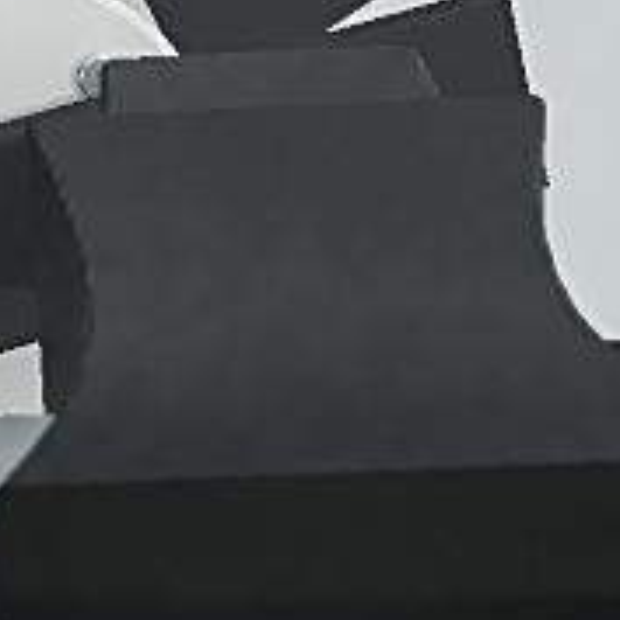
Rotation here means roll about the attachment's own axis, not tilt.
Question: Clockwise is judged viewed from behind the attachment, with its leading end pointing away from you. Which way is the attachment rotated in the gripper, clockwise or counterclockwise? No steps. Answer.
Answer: counterclockwise
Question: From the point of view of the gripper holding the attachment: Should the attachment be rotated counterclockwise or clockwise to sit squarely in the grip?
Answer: clockwise
